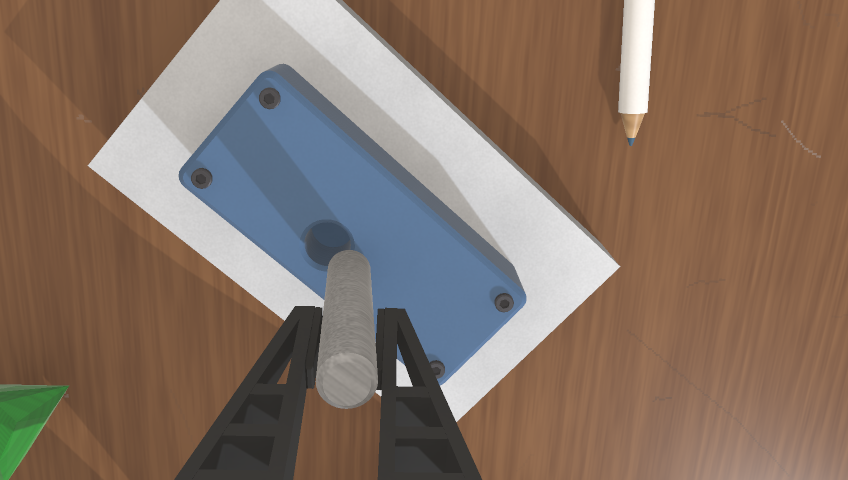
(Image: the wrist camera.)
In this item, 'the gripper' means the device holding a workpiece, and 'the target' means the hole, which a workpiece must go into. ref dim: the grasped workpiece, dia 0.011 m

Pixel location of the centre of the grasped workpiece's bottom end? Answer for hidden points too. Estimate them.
(349, 268)
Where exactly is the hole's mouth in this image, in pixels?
(327, 245)
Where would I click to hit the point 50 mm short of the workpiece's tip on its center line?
(347, 350)
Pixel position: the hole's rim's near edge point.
(332, 224)
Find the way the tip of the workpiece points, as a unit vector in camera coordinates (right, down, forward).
[-0.09, -0.28, 0.96]
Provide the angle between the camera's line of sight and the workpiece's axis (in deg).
18°
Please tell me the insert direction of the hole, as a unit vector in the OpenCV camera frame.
[-0.03, -0.31, 0.95]
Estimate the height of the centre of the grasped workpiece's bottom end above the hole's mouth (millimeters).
0.5 mm
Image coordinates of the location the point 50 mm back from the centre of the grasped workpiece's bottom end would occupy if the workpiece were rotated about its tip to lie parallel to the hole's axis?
(331, 358)
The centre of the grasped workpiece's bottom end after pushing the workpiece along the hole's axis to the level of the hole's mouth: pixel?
(349, 268)
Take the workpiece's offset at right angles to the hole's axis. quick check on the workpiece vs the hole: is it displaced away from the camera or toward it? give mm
away from the camera, 4.5 mm
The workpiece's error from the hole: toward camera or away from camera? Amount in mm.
Away from camera, 4.5 mm.
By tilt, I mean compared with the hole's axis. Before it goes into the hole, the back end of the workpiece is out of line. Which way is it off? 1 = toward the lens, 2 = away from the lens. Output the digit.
1
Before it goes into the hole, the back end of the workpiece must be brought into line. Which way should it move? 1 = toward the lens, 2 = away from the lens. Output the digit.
2
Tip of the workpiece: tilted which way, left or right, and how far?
3° to the left
